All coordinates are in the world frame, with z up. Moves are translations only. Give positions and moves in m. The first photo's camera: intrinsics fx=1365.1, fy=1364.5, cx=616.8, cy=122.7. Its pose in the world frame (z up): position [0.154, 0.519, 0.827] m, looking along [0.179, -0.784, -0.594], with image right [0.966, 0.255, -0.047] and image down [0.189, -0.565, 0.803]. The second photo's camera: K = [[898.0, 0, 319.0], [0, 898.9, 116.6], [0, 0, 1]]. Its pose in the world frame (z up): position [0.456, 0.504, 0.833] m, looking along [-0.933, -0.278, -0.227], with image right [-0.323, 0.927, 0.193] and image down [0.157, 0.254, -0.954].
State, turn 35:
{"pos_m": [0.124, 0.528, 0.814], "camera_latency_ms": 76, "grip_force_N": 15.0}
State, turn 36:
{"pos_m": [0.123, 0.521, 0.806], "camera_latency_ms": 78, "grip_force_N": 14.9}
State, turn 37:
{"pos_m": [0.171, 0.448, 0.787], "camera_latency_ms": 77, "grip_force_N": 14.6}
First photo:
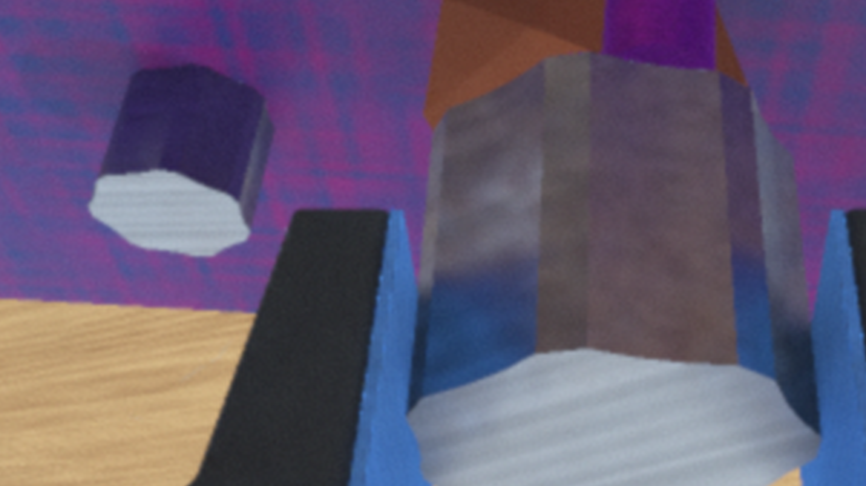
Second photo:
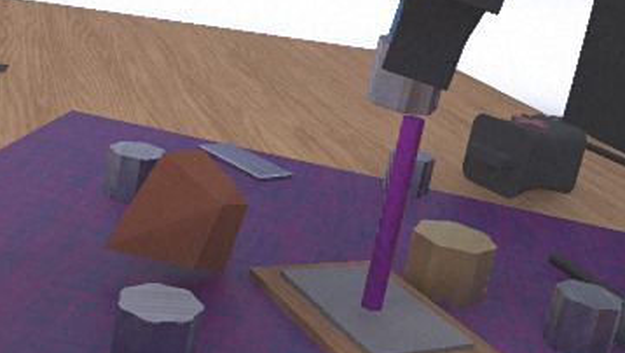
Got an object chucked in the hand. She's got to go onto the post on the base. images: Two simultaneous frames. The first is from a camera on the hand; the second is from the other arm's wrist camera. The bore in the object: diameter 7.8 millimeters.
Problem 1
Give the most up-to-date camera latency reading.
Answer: 77 ms

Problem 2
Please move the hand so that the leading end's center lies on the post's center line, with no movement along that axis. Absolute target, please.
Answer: [0.172, 0.454, 0.787]
